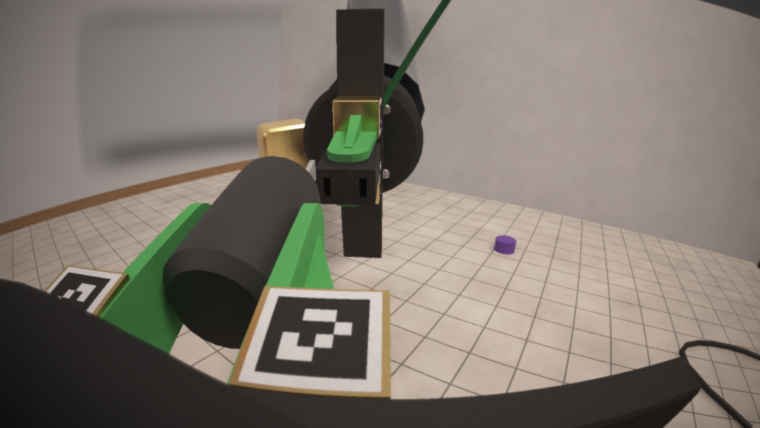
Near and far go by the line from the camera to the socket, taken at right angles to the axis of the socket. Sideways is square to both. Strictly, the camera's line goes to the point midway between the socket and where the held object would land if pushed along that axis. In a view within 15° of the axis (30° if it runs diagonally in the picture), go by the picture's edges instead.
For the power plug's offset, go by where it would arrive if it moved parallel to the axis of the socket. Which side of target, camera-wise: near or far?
Near.

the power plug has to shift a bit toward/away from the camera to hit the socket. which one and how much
away, 2.2 mm

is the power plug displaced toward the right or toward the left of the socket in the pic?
toward the left

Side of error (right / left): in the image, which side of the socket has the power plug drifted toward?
Left

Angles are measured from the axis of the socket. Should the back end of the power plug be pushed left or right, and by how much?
Left, 3°

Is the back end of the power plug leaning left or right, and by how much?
Right, 3°
